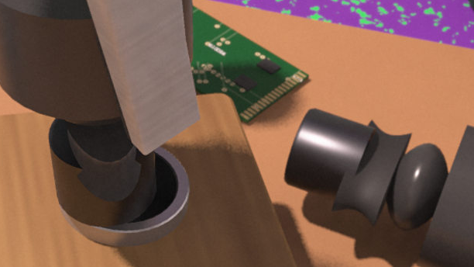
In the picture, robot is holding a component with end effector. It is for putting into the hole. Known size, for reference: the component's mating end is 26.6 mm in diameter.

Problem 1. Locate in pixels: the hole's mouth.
[124, 182]
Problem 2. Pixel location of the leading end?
[106, 191]
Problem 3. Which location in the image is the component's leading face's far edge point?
[108, 157]
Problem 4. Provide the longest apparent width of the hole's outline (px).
105
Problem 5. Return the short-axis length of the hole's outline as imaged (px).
76
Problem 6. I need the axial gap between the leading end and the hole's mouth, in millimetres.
1
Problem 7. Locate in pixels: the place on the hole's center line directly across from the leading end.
[124, 179]
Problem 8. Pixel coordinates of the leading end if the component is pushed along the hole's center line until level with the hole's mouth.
[106, 194]
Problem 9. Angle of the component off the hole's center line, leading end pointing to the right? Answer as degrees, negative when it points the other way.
+5
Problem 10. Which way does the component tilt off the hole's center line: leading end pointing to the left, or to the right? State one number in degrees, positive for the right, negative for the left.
+5
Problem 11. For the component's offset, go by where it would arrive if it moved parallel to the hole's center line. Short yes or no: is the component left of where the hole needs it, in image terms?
Yes
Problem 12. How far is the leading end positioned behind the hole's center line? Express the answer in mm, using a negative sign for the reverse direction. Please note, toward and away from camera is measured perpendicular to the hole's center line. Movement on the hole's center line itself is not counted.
-5
